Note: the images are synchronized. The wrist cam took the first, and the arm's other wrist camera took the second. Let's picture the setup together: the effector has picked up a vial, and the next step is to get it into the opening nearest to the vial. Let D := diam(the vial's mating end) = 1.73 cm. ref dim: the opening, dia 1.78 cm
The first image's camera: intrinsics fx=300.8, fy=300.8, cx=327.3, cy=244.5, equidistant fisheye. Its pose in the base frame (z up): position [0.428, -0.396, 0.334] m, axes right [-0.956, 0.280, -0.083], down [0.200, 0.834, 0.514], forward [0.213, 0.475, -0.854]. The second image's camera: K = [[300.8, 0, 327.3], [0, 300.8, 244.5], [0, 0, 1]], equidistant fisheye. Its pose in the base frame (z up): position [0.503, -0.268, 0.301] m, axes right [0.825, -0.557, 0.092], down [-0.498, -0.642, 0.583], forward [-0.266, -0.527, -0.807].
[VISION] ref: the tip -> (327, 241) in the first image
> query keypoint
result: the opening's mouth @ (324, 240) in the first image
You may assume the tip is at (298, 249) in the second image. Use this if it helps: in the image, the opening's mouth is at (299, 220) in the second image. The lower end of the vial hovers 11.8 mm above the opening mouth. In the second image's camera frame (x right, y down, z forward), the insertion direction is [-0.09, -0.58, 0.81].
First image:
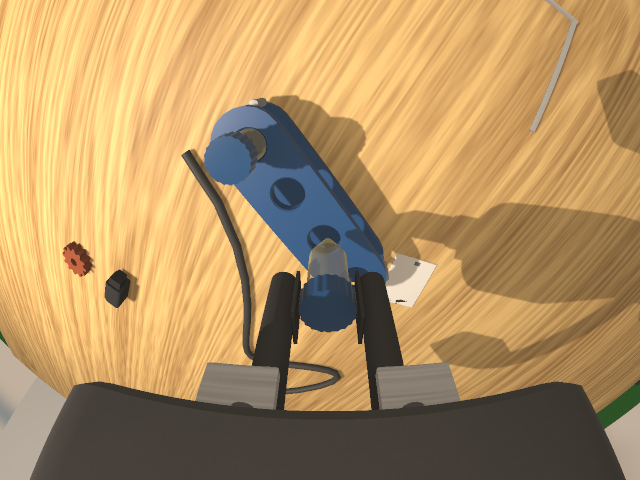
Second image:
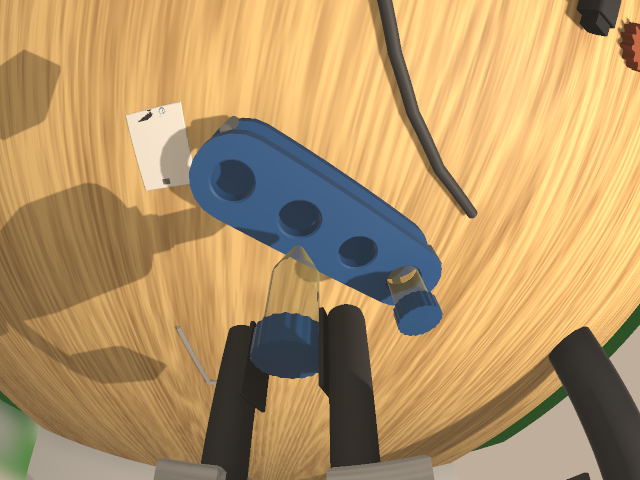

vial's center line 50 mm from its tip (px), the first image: (327, 311)
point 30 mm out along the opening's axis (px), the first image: (318, 273)
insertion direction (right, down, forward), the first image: [0.08, -0.51, 0.85]
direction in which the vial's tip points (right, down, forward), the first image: [0.00, -0.52, 0.86]
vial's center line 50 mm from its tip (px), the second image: (288, 360)
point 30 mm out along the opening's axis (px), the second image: (300, 266)
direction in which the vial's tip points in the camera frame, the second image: [-0.01, -0.60, 0.80]
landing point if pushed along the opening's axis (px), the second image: (298, 233)
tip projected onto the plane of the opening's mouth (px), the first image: (329, 230)
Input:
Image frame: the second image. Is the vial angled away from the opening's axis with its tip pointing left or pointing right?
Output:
right
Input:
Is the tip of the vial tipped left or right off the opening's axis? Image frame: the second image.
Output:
right
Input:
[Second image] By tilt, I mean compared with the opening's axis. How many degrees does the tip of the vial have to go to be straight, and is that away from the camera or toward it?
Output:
2°, away from the camera
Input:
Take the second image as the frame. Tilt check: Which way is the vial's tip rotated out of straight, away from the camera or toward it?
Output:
The tip is rotated 2° toward the camera.
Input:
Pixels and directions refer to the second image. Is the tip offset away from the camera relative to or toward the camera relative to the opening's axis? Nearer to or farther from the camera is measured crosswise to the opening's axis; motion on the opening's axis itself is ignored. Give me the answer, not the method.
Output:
away
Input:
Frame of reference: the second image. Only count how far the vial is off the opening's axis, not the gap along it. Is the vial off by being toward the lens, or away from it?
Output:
Away from the lens, 6.7 mm.
